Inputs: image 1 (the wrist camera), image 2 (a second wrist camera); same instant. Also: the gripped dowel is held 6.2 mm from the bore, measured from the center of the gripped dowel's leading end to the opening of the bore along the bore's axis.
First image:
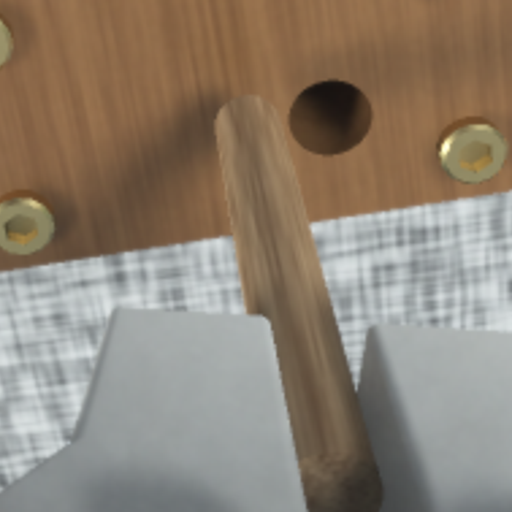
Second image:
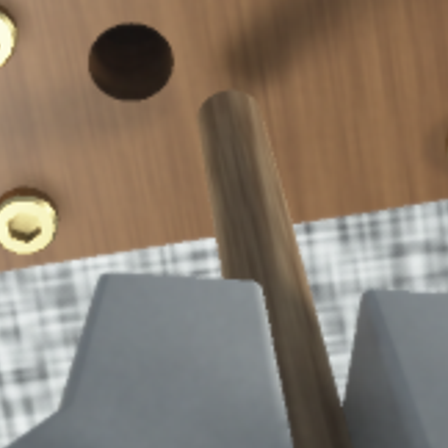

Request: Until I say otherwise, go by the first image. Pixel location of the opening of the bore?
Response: (330, 118)
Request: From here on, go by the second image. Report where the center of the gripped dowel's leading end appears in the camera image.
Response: (229, 120)
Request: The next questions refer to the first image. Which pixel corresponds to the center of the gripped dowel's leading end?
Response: (247, 125)
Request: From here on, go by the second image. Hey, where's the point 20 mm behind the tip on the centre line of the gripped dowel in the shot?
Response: (259, 255)
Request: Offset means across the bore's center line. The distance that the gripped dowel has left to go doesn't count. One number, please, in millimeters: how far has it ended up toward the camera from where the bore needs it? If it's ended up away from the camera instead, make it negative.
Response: -3.7 mm
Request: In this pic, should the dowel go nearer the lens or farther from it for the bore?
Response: Nearer
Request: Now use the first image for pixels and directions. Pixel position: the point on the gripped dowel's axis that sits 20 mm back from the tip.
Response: (275, 252)
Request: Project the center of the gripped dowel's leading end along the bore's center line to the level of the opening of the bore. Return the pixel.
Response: (240, 93)
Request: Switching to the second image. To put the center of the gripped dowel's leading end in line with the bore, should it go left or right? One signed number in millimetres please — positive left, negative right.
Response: 7.9
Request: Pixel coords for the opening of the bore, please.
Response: (130, 62)
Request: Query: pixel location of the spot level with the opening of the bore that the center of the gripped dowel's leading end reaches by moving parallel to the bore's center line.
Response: (222, 88)
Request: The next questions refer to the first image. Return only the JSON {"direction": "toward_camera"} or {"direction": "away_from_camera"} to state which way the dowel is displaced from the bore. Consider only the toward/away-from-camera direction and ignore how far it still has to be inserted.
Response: {"direction": "toward_camera"}
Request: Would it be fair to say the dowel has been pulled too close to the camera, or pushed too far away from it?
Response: pulled
